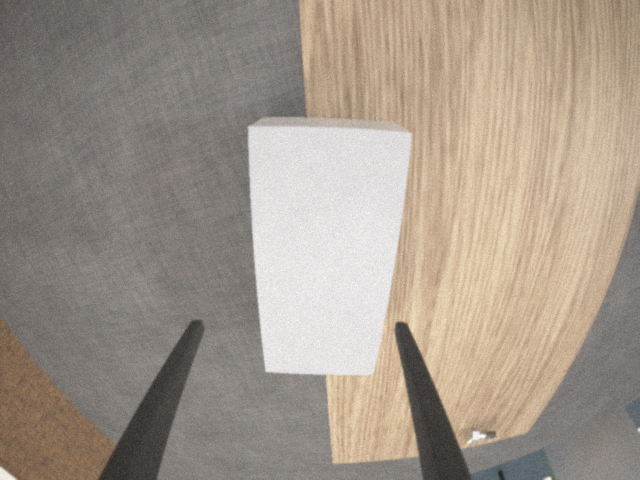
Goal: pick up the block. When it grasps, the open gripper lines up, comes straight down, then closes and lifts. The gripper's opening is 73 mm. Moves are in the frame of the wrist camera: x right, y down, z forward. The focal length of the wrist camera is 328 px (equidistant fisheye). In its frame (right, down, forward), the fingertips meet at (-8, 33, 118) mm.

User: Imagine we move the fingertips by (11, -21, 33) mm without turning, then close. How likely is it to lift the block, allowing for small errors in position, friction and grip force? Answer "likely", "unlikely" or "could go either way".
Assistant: could go either way

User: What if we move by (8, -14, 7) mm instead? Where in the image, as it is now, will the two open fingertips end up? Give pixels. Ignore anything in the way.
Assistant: (226, 287) and (411, 287)

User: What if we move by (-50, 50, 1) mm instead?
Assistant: (120, 414) and (267, 437)
